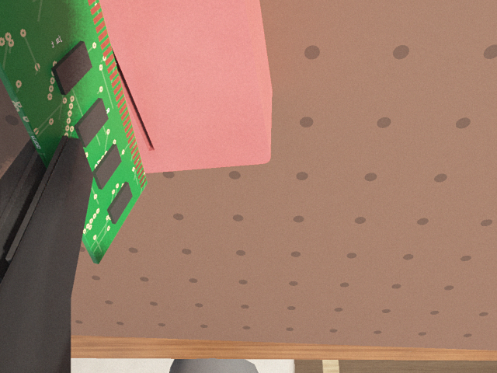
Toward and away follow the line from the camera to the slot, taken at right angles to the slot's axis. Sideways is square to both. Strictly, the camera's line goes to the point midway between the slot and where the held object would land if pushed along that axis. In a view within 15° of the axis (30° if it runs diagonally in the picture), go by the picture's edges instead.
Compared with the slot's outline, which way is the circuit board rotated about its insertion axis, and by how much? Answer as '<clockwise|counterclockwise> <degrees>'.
clockwise 9
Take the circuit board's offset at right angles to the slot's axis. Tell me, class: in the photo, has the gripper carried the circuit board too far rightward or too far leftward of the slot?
It has carried it too far rightward.
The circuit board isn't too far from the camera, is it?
Yes, it is.
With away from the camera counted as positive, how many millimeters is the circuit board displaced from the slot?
4.6 mm
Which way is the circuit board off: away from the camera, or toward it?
away
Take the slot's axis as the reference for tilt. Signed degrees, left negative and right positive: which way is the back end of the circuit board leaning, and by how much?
-10°
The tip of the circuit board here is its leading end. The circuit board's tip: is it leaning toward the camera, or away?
toward
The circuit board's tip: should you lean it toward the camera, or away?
away
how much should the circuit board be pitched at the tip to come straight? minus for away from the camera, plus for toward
-9°
